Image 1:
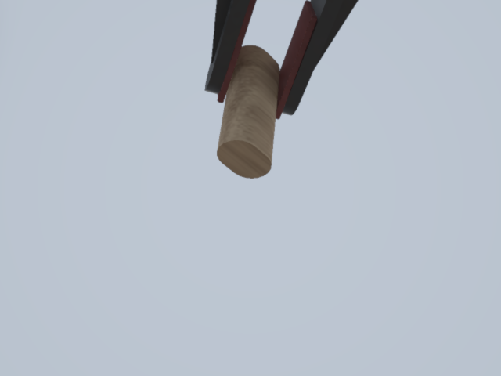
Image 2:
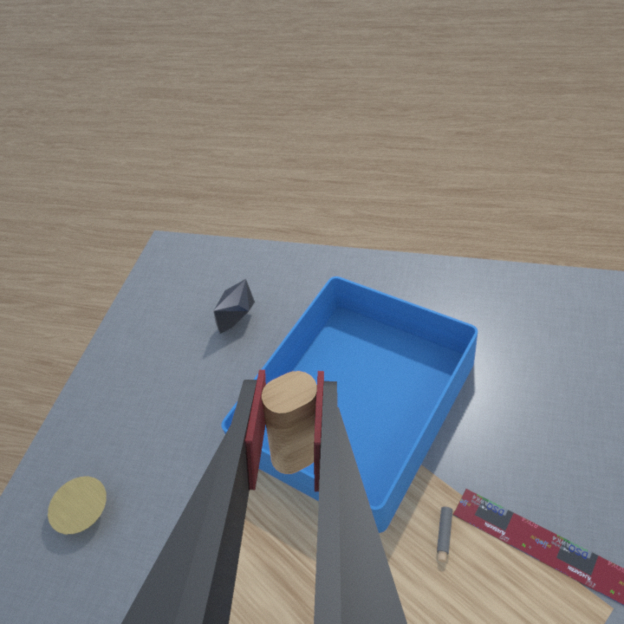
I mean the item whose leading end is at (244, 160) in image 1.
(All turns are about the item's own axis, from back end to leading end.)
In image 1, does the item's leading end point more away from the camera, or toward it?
toward

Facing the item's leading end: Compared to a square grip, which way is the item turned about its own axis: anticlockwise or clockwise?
clockwise

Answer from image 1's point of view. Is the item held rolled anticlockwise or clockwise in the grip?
clockwise
